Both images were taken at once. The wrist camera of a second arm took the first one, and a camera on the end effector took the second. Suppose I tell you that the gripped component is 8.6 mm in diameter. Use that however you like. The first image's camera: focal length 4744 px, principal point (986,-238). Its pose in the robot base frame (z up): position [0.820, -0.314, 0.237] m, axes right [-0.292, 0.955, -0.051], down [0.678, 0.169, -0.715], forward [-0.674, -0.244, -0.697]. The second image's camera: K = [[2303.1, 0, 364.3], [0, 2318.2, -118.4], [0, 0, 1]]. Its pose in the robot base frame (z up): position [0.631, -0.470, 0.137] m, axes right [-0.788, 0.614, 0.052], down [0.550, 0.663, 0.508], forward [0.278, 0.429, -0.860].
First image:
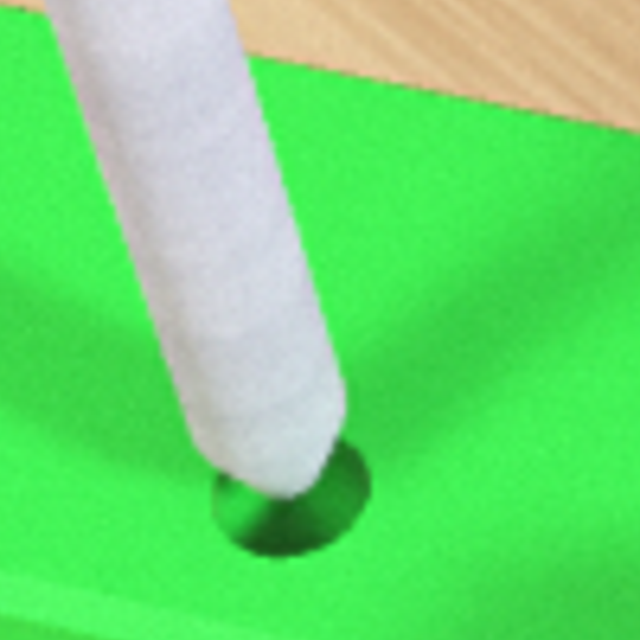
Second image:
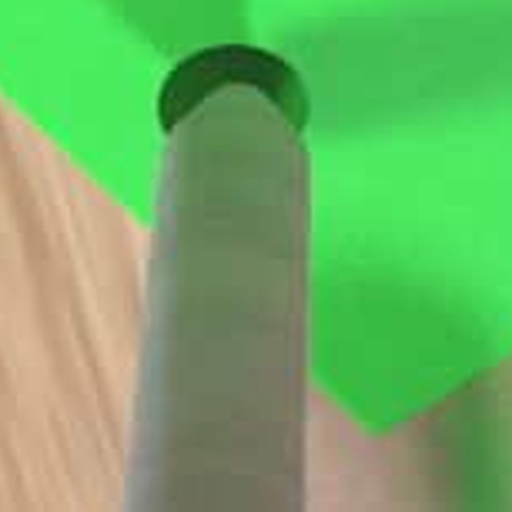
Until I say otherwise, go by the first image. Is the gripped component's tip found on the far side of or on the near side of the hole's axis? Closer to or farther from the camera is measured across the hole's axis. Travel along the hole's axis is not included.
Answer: far side

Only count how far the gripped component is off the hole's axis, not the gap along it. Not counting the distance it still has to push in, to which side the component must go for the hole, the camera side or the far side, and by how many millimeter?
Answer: To the camera side, 1 mm.

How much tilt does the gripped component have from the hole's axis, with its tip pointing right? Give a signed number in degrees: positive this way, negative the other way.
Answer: 2

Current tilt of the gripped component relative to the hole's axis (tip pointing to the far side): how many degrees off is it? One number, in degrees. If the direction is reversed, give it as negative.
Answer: 0

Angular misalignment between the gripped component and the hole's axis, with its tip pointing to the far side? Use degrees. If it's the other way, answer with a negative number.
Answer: 0
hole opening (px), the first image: (290,492)
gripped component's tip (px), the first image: (285,467)
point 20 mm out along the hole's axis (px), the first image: (232,260)
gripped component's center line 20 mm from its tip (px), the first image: (213,239)
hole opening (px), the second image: (233,107)
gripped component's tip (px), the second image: (237,111)
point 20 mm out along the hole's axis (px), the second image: (234,339)
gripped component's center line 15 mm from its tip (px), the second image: (228,281)
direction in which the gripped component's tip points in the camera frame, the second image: [-0.01, -0.50, 0.86]
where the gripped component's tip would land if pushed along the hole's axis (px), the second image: (237,97)
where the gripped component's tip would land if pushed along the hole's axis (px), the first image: (289,482)

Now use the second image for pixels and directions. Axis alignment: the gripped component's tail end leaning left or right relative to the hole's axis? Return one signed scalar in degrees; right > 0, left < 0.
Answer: -2

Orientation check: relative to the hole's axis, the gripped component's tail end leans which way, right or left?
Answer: left
